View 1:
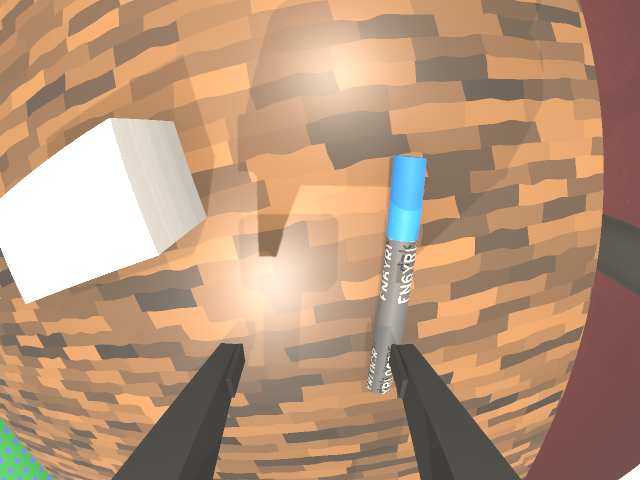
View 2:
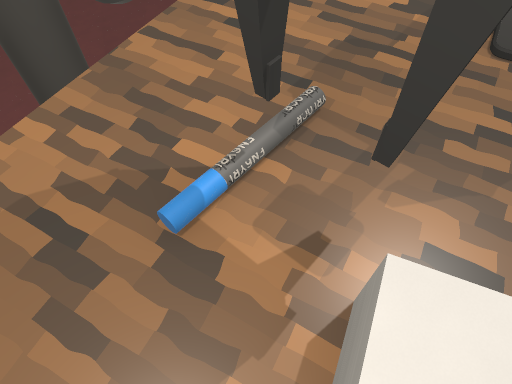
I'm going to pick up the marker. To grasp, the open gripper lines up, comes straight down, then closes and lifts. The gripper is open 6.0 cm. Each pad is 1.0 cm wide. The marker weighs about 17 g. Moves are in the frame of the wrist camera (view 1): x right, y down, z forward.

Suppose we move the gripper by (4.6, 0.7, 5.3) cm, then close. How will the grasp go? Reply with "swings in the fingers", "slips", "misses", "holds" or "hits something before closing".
holds

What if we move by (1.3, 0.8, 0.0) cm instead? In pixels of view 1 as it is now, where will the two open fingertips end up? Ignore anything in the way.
(277, 371) and (419, 368)
